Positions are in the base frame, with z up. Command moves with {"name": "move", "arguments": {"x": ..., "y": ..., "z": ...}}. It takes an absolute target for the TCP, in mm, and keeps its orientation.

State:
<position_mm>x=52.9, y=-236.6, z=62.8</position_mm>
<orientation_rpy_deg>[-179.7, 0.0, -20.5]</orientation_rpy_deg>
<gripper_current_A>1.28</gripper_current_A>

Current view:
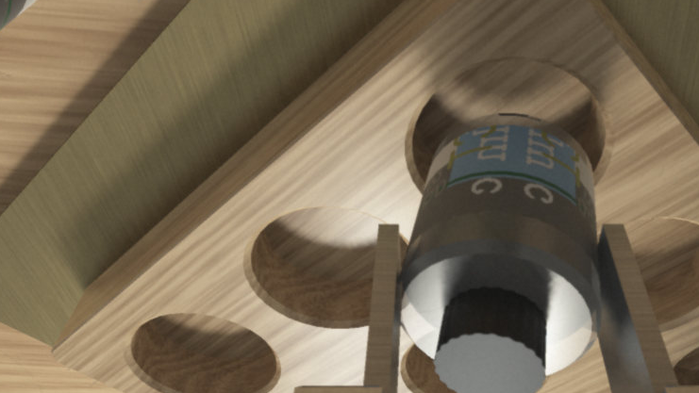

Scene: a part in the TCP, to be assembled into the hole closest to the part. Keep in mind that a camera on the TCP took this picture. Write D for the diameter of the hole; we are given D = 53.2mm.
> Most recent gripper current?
1.28 A
